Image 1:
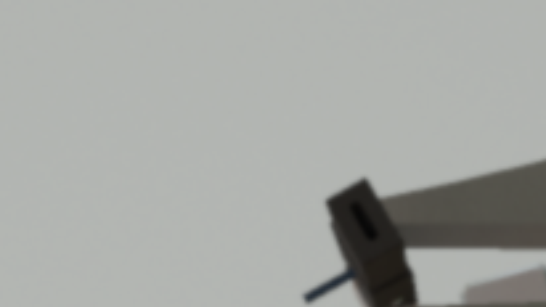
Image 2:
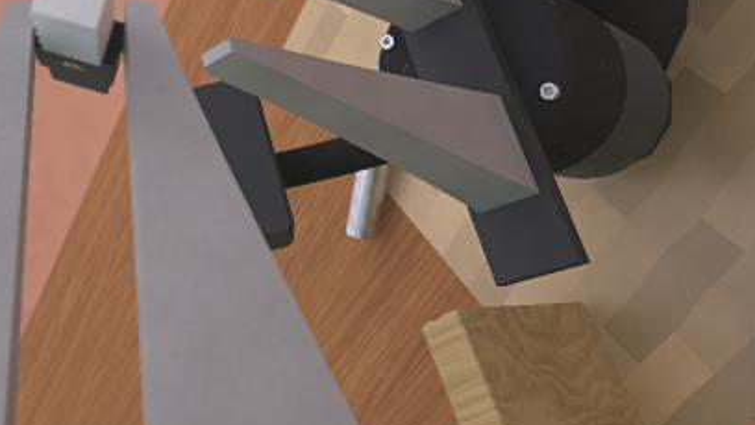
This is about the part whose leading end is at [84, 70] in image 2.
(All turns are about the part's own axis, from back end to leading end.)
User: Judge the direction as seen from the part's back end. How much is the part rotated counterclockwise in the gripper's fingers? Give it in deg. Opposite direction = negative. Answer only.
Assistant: -17
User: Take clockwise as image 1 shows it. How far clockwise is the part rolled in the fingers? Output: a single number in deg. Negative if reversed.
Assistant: -17
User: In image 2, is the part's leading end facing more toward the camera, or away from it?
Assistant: Away
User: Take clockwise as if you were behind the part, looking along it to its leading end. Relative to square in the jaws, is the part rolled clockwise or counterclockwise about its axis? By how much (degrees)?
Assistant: 17° clockwise
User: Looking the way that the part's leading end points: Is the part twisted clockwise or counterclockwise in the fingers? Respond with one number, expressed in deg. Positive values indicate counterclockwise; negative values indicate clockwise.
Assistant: -17
